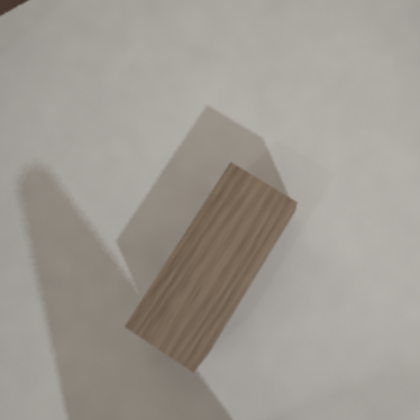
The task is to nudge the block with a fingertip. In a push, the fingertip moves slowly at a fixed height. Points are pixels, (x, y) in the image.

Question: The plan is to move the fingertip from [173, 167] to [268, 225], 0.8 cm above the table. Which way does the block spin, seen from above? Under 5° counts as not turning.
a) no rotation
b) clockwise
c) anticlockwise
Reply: b

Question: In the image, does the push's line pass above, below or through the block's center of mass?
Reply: Above it

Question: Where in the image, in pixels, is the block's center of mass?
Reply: [218, 262]

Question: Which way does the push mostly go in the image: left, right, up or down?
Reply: right
